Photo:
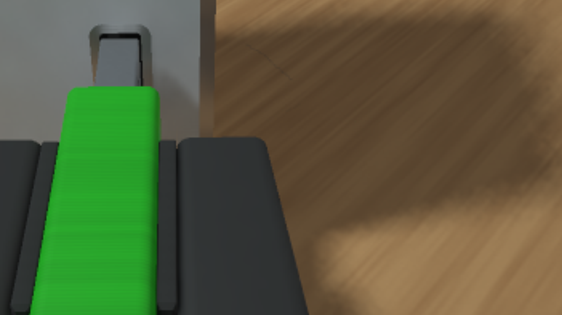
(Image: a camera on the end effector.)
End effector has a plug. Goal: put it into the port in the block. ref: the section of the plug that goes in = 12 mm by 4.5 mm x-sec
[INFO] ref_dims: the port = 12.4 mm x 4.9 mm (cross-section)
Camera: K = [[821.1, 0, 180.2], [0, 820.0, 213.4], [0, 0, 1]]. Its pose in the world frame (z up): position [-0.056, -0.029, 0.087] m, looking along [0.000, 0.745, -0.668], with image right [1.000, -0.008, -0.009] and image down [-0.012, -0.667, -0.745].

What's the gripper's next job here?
It's lined up and straight, so slide it straight in.
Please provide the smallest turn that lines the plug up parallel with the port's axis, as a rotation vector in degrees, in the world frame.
[0, 0, 0]
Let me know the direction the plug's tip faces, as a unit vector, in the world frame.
[0.00, 1.00, 0.00]
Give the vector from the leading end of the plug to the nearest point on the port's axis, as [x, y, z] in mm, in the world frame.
[0.0, 0.0, -0.1]
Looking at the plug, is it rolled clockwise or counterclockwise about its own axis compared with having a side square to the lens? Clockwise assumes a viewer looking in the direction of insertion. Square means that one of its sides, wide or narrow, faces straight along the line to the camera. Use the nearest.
counterclockwise
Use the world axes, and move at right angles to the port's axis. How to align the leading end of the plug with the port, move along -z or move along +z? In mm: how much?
0 mm
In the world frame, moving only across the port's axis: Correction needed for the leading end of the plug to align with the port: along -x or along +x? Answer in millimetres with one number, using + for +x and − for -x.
0
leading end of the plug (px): (122, 81)
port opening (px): (122, 77)
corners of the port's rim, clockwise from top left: (98, 33), (140, 32), (144, 119), (106, 119)
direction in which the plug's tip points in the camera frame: [-0.01, -0.67, 0.75]
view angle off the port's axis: 33°
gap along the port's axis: 1 mm
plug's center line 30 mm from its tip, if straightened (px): (108, 254)
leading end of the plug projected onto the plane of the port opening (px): (122, 77)
